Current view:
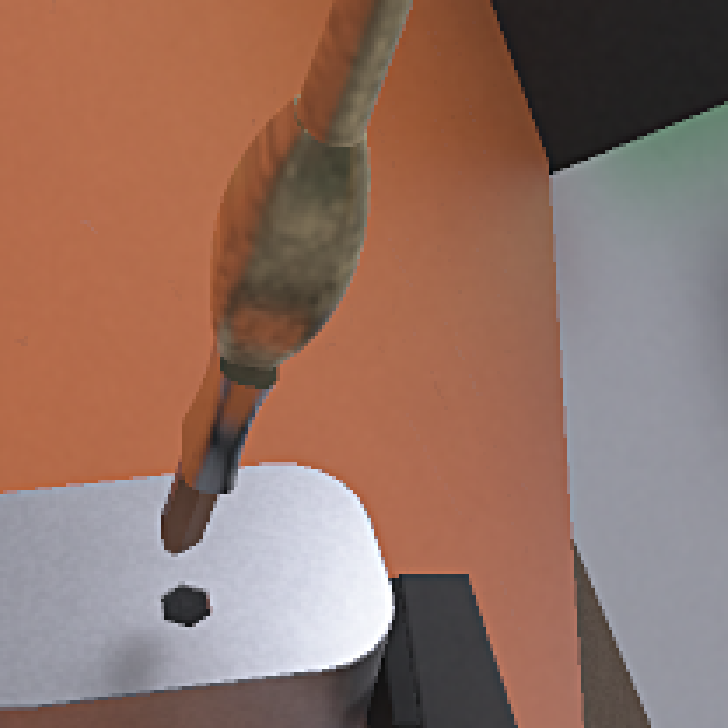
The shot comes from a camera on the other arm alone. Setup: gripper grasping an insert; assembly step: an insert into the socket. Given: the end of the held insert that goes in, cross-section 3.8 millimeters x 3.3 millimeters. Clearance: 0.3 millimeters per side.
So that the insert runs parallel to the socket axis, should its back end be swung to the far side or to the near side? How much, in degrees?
Near side, 3°
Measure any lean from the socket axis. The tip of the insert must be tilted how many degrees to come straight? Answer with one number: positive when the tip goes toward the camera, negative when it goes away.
-3°
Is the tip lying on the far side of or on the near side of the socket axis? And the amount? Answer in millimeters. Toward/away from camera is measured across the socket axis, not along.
Far side, 0.8 mm
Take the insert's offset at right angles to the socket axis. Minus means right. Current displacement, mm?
1.1 mm
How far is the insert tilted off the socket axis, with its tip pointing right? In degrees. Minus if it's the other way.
-12
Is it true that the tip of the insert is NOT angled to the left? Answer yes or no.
no
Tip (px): (174, 547)
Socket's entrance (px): (185, 604)
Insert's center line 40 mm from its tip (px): (338, 95)
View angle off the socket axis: 36°
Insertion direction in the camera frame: [-0.01, 0.58, 0.81]
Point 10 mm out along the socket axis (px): (188, 529)
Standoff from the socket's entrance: 6.7 mm
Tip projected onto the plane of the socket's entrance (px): (172, 596)
